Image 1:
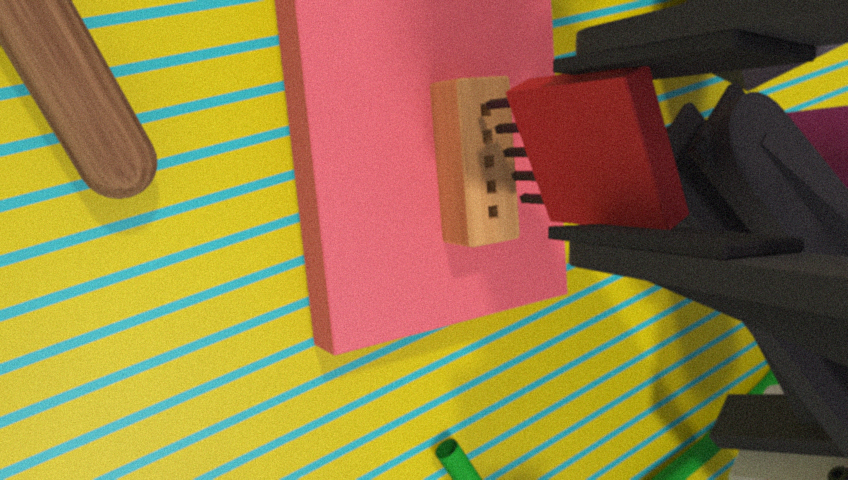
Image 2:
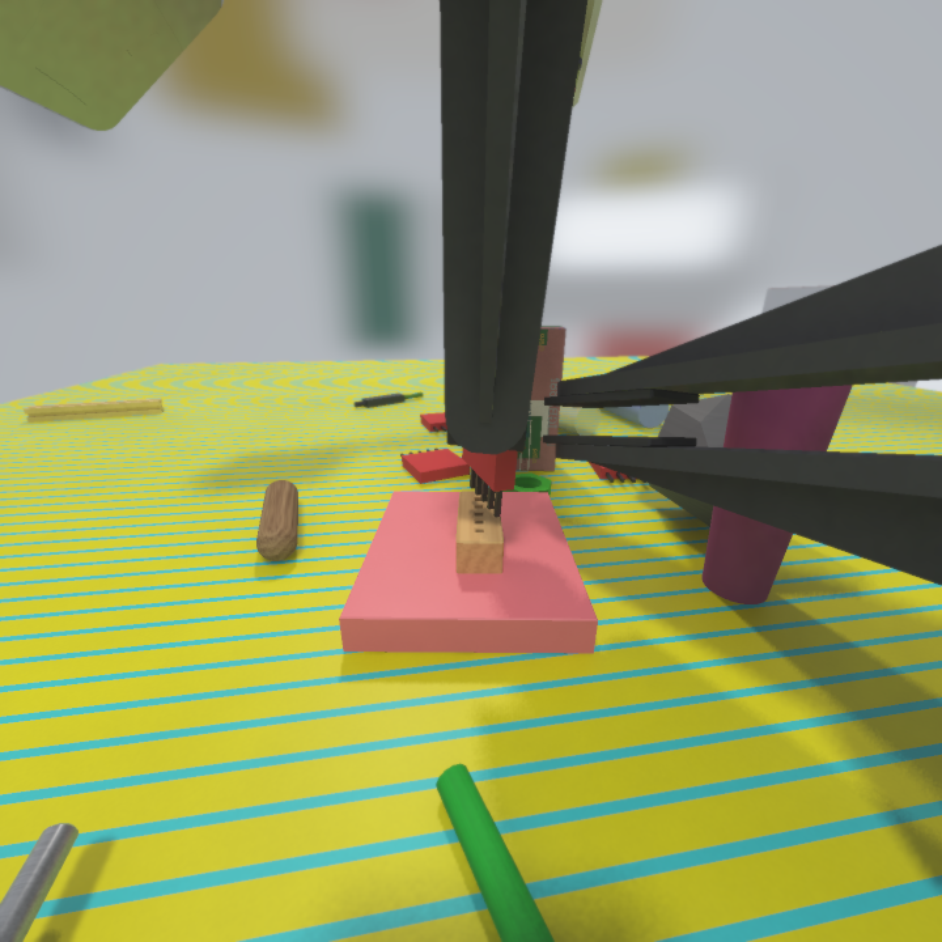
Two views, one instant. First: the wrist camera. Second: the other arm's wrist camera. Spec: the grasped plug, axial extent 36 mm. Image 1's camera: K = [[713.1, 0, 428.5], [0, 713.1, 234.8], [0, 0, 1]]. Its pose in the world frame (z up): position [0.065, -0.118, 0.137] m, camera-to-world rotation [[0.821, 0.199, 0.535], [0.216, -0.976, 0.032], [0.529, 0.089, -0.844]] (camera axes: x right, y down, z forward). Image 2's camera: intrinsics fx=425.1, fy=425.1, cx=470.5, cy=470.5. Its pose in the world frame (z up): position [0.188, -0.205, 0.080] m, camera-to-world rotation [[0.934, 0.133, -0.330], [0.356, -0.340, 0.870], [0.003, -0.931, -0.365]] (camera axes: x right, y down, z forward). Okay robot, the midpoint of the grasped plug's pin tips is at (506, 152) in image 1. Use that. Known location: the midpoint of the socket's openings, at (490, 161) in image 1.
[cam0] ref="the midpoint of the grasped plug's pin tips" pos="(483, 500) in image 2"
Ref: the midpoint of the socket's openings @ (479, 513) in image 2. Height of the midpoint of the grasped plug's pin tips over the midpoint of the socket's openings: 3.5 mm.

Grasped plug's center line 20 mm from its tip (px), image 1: (581, 151)
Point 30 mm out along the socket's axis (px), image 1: (599, 161)
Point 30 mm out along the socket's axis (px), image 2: (480, 417)
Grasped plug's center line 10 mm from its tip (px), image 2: (486, 470)
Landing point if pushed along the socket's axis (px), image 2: (483, 511)
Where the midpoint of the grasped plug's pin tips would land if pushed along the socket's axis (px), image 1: (495, 152)

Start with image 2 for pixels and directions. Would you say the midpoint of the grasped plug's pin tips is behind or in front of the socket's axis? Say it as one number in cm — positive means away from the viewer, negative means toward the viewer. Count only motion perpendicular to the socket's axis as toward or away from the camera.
0.17

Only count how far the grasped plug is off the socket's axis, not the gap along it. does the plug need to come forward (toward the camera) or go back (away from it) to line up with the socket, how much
forward, 1.7 mm

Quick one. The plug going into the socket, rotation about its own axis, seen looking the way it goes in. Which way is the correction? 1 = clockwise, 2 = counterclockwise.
1

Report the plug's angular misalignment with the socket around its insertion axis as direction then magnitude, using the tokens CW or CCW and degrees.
CCW 20

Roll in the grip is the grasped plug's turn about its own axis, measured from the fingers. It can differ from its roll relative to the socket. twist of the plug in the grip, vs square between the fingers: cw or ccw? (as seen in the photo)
ccw

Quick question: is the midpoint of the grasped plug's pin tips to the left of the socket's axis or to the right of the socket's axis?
Right

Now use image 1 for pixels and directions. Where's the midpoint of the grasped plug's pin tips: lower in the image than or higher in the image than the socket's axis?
Higher

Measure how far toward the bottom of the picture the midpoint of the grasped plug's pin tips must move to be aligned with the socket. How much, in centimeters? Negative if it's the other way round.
0.18
